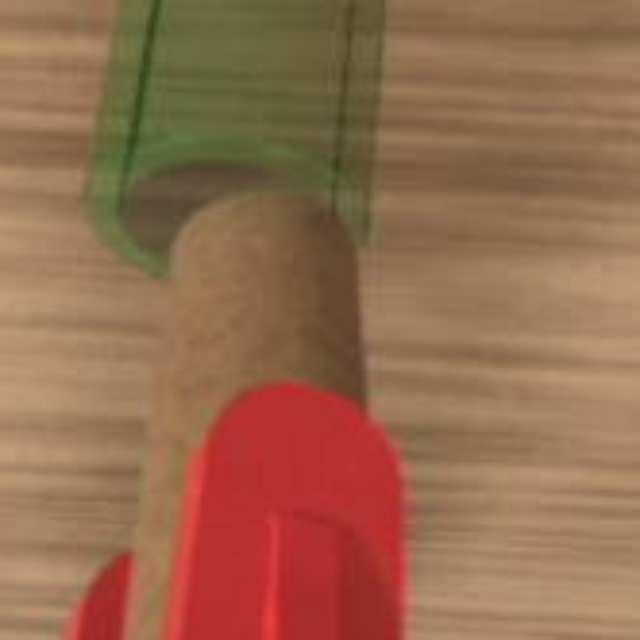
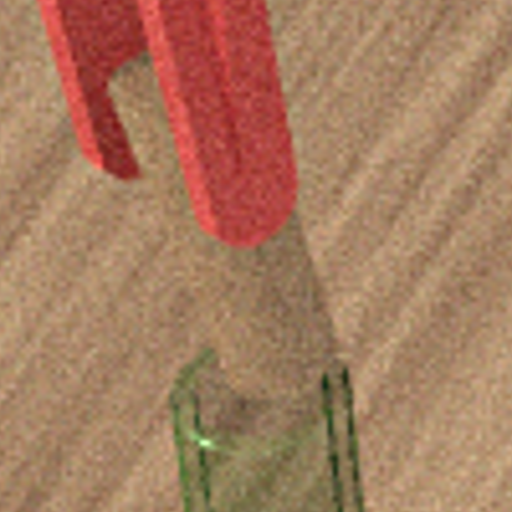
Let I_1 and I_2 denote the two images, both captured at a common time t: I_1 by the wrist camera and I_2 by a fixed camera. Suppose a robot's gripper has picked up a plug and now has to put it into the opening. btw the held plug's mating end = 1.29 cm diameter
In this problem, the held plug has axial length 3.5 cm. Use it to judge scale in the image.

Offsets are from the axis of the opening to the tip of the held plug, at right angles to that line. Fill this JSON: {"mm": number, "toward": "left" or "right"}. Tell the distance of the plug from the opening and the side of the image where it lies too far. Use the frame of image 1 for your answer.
{"mm": 2.7, "toward": "right"}
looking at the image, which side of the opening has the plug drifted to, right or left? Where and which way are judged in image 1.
right
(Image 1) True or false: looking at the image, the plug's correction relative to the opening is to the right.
False
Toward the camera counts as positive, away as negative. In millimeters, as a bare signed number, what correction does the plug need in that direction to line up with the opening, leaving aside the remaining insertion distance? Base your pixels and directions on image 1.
1.3
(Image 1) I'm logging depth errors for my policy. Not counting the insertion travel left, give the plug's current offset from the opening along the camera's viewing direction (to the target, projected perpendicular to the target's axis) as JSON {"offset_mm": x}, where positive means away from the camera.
{"offset_mm": 1.3}
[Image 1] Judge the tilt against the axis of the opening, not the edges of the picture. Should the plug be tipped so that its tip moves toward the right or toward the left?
Its tip should move toward the right.
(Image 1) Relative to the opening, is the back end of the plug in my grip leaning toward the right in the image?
Yes
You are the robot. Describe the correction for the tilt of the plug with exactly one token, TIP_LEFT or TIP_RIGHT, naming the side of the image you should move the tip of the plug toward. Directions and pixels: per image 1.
TIP_RIGHT
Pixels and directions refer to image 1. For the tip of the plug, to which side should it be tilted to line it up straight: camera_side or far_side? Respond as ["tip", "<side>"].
["tip", "camera_side"]
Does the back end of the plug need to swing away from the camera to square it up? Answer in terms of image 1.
Yes
